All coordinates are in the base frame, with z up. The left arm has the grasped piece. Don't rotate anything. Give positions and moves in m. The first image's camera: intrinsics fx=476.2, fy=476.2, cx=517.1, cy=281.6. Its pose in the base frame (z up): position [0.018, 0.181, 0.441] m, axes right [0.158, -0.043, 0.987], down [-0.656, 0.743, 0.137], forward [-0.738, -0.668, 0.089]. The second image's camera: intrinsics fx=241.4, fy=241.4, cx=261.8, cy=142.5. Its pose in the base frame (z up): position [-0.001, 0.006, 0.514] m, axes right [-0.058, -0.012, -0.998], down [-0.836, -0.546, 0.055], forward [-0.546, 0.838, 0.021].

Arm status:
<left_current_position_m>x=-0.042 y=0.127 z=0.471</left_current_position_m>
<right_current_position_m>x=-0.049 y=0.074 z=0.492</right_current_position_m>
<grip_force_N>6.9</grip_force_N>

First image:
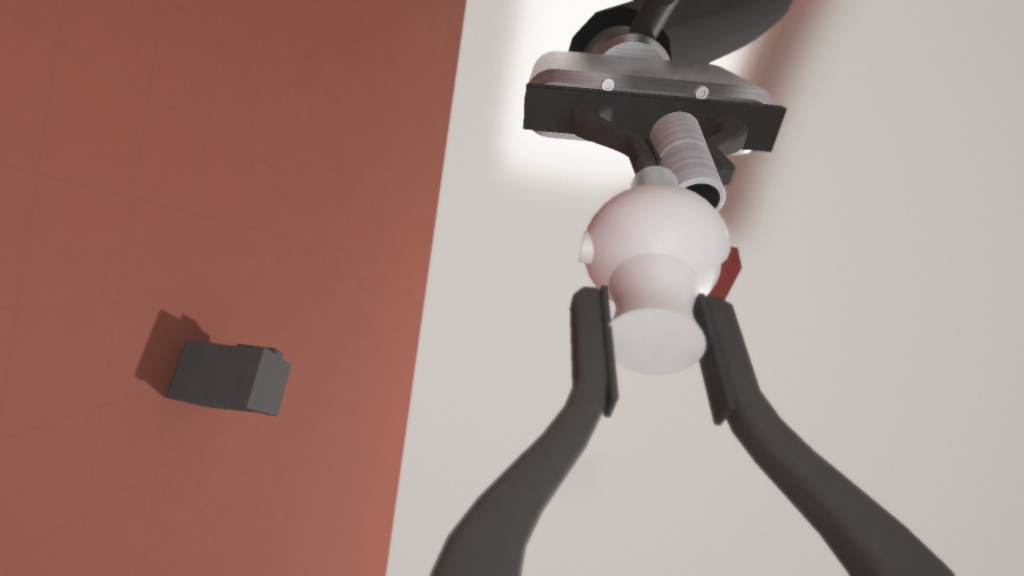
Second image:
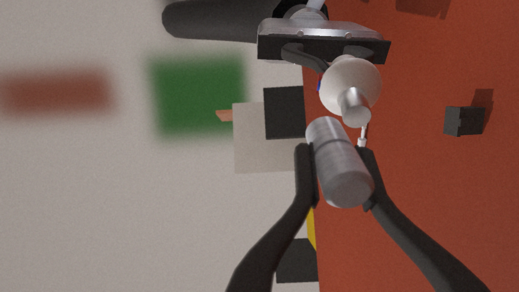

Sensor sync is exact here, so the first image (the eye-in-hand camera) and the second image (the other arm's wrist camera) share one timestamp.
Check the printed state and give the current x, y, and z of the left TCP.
x=-0.042 y=0.127 z=0.471
